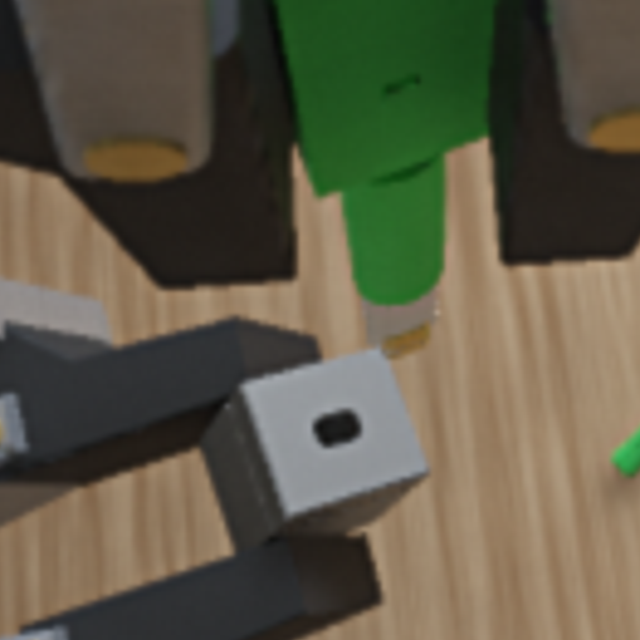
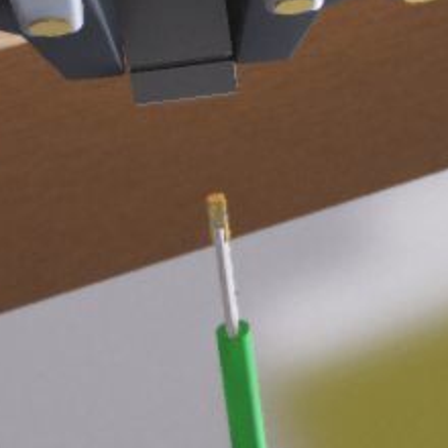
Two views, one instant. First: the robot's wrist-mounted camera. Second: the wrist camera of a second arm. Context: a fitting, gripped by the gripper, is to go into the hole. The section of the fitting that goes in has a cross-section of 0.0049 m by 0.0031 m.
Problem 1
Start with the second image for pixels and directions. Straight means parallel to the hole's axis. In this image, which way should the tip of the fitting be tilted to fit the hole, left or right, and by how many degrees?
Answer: Left, 2 degrees

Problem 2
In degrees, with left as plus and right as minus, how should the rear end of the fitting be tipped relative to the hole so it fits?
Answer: -2°

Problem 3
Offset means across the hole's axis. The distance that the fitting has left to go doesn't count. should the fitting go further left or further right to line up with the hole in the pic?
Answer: further left

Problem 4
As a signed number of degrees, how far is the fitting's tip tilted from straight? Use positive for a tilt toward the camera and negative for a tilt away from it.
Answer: -20°

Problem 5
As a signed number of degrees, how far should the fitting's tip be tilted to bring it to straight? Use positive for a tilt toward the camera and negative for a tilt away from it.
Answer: +20°

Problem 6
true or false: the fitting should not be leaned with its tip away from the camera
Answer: true
